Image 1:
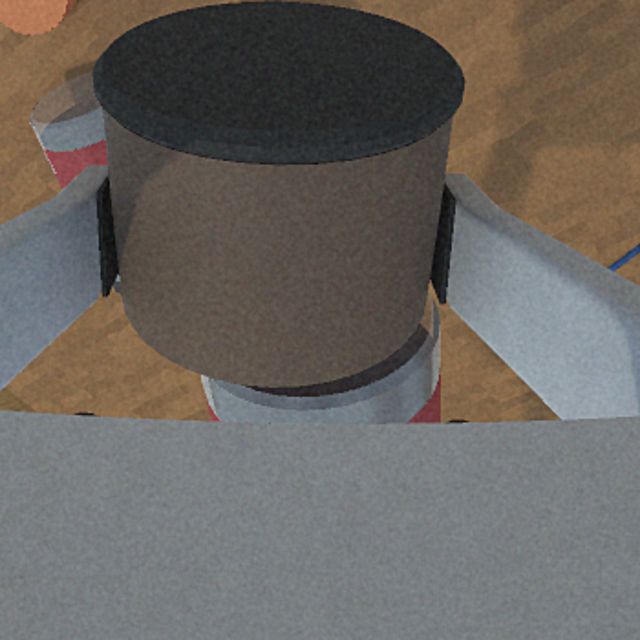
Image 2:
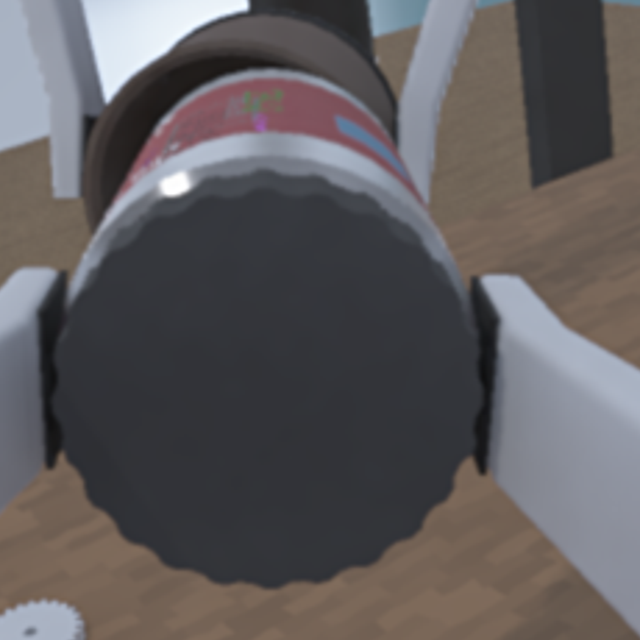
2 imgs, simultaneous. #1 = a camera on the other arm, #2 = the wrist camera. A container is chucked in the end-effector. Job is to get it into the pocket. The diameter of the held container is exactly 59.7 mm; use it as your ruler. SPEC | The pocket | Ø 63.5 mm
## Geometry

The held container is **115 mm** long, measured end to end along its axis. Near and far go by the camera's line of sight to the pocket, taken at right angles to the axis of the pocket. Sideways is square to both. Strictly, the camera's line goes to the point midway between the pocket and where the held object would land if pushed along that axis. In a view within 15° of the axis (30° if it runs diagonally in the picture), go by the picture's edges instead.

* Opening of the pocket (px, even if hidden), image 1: (274, 280)
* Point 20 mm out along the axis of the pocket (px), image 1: (273, 345)
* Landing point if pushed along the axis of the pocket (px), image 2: (276, 193)

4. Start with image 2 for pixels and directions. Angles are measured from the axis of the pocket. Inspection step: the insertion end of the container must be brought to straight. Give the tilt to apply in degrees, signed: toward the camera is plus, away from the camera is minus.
6°

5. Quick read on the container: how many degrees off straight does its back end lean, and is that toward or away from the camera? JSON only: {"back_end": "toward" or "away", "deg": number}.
{"back_end": "toward", "deg": 6}
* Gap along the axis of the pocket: 10.4 mm

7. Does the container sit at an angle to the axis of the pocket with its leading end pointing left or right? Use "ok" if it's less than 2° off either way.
Left

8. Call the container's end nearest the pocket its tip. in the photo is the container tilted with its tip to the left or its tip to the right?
left
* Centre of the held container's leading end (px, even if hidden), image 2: (270, 204)
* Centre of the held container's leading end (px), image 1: (315, 317)
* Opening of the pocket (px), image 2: (233, 194)
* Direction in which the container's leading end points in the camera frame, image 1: [-0.11, -0.86, -0.50]
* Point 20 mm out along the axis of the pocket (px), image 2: (217, 217)

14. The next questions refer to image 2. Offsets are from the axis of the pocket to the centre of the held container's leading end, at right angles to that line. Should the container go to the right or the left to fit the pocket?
It should go to the left.

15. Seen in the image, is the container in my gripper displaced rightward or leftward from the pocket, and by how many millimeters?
Rightward, 8.3 mm
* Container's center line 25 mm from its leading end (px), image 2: (269, 232)
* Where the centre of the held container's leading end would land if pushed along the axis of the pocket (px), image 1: (317, 282)

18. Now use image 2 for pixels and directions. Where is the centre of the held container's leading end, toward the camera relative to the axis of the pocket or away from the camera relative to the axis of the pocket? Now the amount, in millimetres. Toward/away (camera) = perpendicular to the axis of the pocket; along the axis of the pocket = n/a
Toward, 5.7 mm

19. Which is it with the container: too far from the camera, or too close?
Too close to the camera, 5.7 mm.
